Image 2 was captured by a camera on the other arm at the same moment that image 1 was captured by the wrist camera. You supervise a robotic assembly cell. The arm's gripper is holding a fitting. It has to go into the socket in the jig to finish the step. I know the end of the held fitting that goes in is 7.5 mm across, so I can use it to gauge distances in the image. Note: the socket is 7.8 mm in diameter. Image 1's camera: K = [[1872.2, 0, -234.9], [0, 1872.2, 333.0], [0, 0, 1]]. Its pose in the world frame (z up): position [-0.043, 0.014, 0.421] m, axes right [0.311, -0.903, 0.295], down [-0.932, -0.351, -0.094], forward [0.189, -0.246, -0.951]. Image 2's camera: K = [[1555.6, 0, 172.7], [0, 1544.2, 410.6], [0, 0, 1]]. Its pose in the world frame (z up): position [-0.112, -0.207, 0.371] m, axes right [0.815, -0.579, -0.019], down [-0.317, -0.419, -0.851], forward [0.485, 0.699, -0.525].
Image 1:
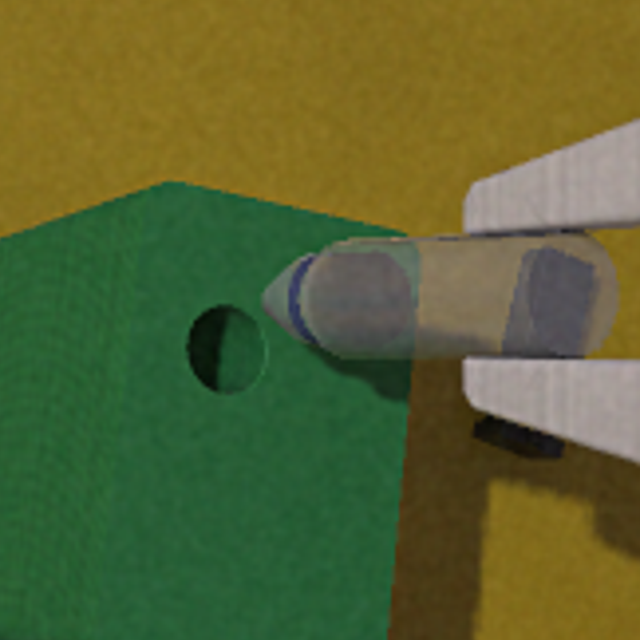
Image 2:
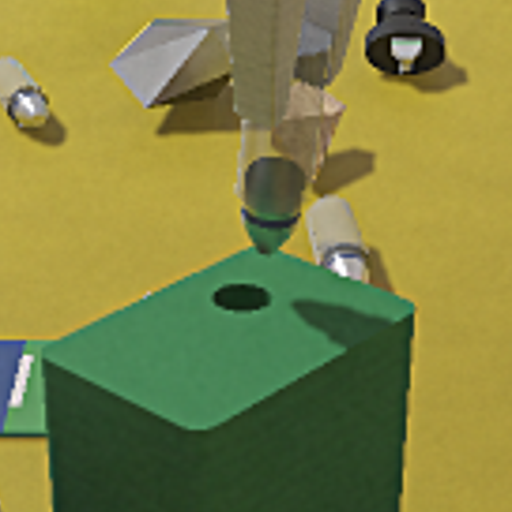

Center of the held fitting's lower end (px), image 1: (275, 300)
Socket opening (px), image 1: (227, 349)
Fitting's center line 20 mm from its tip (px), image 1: (457, 296)
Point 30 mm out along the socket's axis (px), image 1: (446, 314)
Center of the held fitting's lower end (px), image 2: (266, 248)
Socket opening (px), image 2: (242, 297)
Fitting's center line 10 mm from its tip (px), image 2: (274, 183)
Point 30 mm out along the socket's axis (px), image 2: (243, 77)
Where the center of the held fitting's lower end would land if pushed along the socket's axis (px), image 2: (265, 288)
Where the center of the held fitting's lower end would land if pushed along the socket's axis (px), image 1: (238, 308)
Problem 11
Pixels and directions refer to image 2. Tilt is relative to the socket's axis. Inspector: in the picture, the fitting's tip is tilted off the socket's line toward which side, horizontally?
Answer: Left
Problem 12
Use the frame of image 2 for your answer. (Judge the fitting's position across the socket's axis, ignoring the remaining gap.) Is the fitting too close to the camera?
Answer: No.
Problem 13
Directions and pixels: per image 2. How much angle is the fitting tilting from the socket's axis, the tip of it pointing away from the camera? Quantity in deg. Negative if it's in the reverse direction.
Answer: 9
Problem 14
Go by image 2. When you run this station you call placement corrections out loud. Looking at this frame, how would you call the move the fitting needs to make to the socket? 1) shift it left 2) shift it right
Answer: 1
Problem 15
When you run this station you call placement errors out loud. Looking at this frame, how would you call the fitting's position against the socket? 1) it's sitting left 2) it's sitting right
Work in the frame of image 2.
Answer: 2
